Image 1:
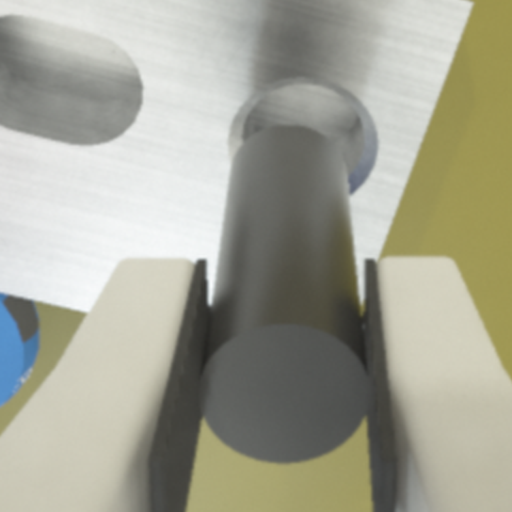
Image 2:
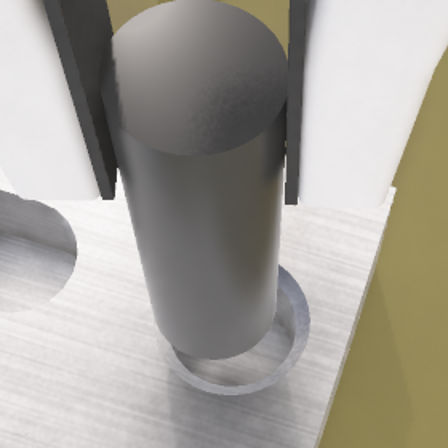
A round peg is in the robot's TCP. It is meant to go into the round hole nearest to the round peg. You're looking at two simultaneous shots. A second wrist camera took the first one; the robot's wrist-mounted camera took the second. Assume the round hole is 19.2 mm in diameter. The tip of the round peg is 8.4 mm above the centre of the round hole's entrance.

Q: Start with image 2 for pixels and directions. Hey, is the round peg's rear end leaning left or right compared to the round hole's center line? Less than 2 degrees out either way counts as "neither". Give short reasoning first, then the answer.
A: Tip at (214, 302)
30 mm back along its center line: (203, 181)
If it were straight, that would be at (200, 189)
The difference has a component of 4.6 px right
At about 9.29 px/mm, that's 4.6 / 9.29 = 0.5 mm
Its rear end leans asin(0.5 / 30) = 1° that way, so its tip points left
Answer: neither

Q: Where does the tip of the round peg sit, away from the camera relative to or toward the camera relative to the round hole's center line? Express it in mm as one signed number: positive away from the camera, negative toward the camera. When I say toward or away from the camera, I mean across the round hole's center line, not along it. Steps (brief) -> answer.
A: Image 2: tip at (214, 302), round hole at (232, 320)
Image 1: tip at (288, 178), round hole at (303, 146)
Let g be the gap along the axis, d the offset away from image 2's camera, and s the offset to the right in image 2
s ≈ -2.2 mm
In image 2 it looks 2.7 mm out along the axis: 0.39 g + 0.92 d + 0.02 s = 2.7
In image 1 it looks 4.6 mm out along the axis: 0.46 g - 0.87 d - 0.14 s = 4.6
Solving: g = 8.3 mm, d = -0.5 mm
Answer: -0.5

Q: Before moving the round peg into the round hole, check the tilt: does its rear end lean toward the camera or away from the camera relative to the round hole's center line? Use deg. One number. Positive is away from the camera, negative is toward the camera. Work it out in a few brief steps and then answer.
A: If it were straight, the round peg would be seen about 24° from end-on
It's seen about 26° from end-on
Its rear end leans 26 - 24 = 2° away from the camera, so its tip points toward the camera
Answer: +2
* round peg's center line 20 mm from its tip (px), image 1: (286, 251)
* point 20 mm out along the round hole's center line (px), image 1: (302, 215)
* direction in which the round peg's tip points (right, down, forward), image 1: [-0.02, -0.35, 0.94]
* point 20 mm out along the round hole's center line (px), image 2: (226, 260)
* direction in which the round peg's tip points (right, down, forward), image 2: [-0.03, 0.33, 0.94]
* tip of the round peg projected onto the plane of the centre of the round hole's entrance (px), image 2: (217, 325)
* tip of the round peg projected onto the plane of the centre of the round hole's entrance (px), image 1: (289, 151)
